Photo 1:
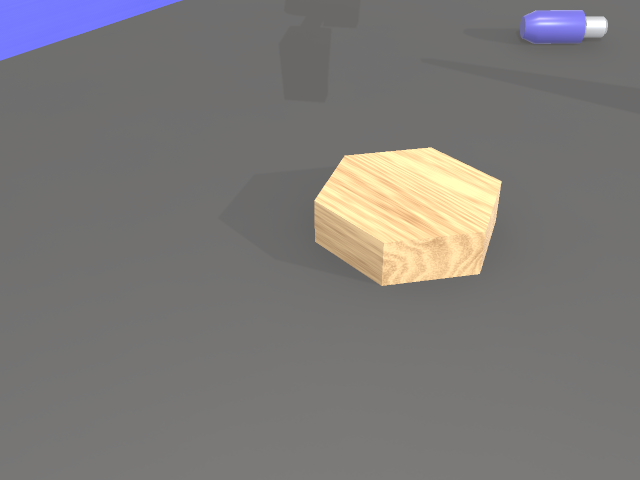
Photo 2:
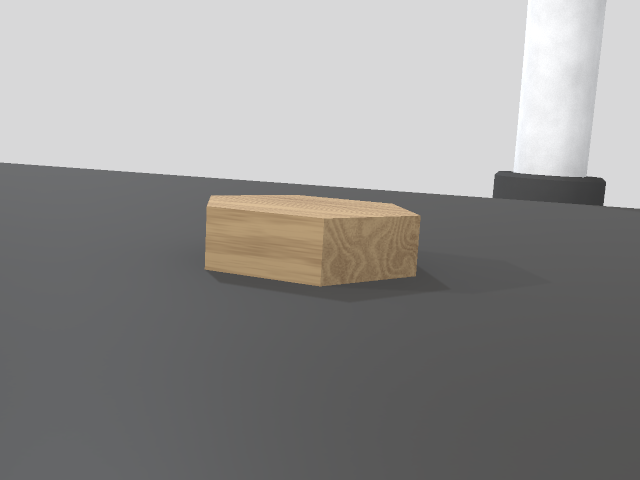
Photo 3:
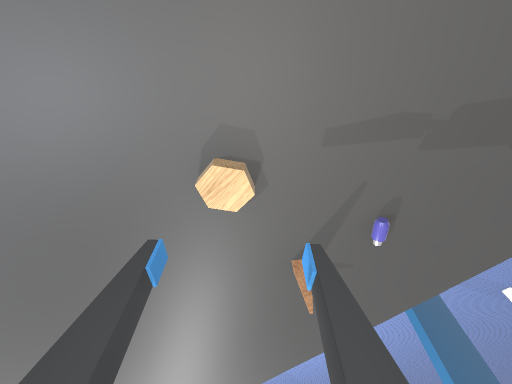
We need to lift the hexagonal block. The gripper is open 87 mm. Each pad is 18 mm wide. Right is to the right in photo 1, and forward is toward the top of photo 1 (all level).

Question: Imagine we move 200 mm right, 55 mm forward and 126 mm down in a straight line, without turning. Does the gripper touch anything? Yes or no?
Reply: No
